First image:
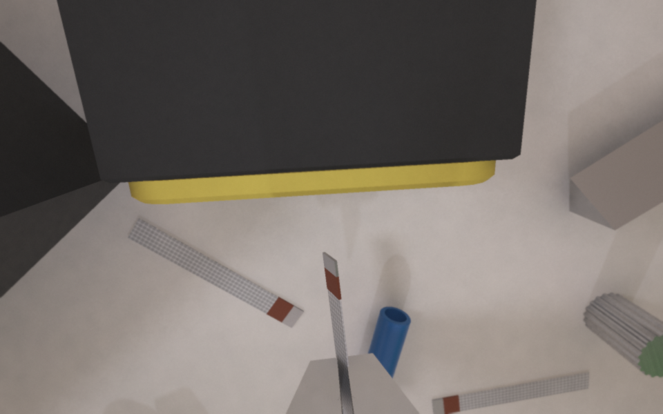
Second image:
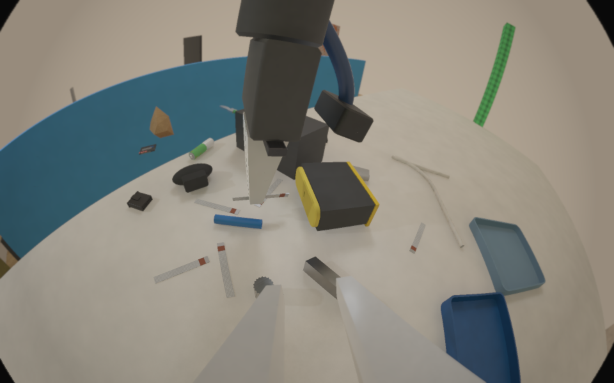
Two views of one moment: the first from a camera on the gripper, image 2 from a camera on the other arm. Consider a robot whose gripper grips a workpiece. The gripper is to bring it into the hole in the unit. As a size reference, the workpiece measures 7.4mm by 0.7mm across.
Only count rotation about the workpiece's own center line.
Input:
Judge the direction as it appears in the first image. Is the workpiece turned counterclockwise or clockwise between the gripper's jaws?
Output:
Counterclockwise
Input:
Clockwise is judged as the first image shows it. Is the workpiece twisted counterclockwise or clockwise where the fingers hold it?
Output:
Counterclockwise
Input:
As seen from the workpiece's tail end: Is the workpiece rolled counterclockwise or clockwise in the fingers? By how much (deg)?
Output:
Clockwise, 21°
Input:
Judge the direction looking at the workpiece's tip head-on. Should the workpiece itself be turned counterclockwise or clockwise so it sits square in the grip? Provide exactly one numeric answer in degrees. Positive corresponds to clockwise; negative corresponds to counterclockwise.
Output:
+21
